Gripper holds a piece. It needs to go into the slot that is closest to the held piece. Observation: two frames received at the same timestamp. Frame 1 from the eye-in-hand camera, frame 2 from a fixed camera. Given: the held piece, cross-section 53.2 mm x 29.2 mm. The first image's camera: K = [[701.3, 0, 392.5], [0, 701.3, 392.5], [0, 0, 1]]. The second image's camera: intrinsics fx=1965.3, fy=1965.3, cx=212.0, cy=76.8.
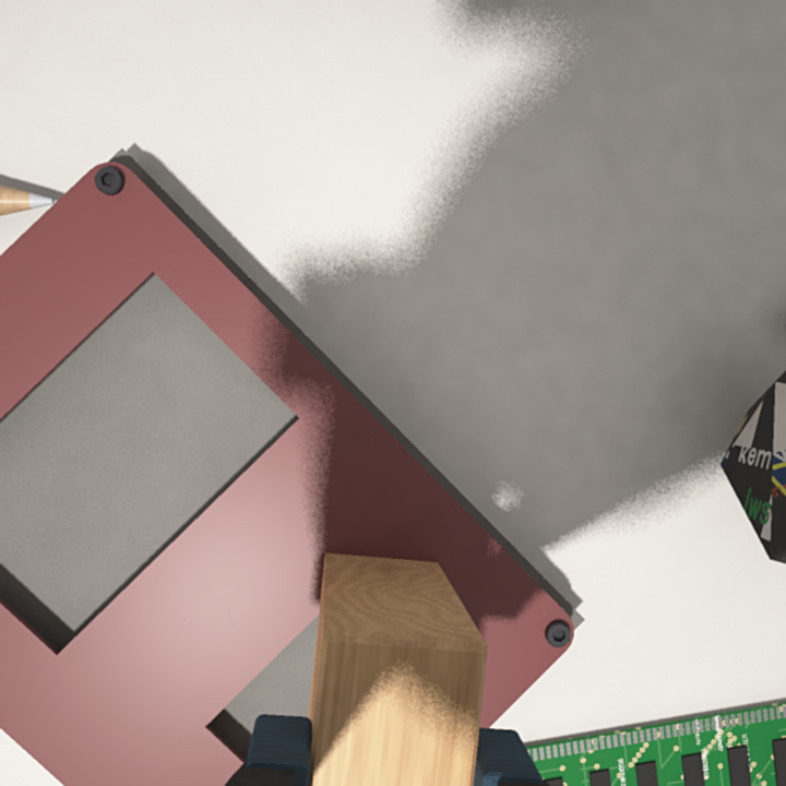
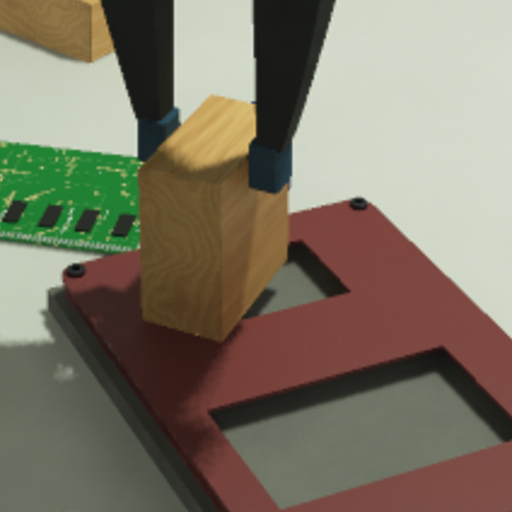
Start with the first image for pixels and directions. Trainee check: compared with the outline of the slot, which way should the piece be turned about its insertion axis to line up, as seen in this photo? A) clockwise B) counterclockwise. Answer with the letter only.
A

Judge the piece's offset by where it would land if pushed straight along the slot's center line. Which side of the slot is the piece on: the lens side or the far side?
the lens side

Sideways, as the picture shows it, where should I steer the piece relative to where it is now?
Further left

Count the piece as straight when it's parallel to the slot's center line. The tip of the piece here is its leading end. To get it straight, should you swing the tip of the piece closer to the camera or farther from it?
closer
